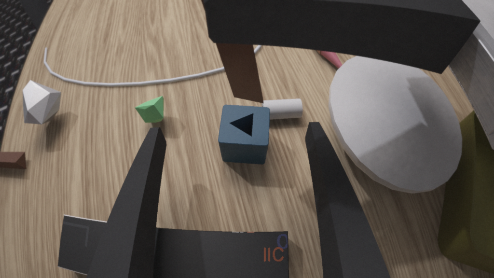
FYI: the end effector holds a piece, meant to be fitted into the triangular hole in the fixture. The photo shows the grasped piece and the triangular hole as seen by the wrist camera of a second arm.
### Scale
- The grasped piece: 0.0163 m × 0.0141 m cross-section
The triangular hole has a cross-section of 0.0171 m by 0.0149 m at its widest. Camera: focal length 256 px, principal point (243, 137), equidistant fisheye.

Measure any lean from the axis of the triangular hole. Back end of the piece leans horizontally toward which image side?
Left
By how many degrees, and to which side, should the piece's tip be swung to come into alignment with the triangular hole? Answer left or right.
9 degrees, left
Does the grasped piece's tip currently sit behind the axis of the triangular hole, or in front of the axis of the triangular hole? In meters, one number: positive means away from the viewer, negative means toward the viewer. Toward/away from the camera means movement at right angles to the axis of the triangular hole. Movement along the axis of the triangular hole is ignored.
-0.0005
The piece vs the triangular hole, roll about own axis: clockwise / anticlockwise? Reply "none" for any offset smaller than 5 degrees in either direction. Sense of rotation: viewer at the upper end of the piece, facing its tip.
Anticlockwise
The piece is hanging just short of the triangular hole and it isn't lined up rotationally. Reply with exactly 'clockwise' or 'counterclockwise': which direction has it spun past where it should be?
counterclockwise
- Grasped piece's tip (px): (251, 93)
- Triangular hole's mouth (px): (244, 124)
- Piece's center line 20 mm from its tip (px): (245, 66)
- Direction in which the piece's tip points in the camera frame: [0.16, 0.45, 0.88]
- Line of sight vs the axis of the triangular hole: 30 degrees
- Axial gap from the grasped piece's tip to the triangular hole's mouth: 0.0327 m
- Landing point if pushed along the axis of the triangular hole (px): (250, 124)
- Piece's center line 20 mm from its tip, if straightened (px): (252, 66)
